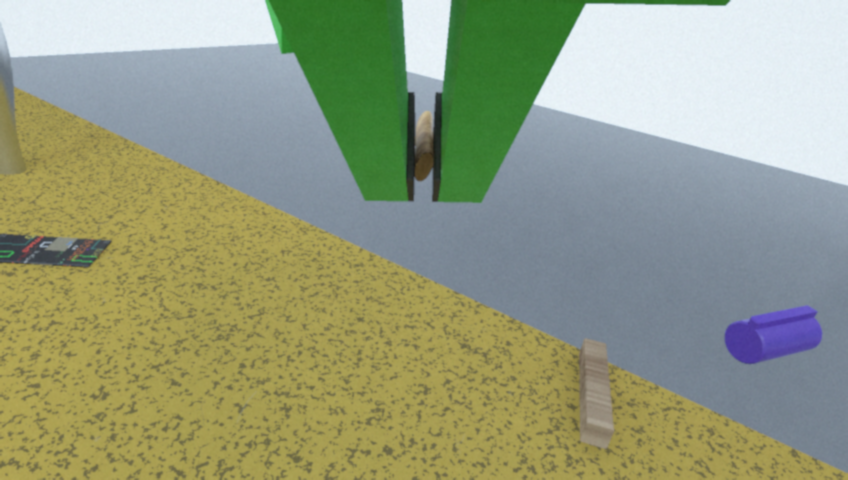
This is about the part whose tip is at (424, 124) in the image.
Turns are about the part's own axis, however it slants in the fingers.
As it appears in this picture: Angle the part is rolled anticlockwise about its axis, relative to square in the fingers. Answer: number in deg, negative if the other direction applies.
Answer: -18
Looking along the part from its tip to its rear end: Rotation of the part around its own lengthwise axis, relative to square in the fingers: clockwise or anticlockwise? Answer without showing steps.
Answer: anticlockwise
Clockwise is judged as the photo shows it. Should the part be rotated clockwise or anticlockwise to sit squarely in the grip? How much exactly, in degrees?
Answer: anticlockwise, 18 deg
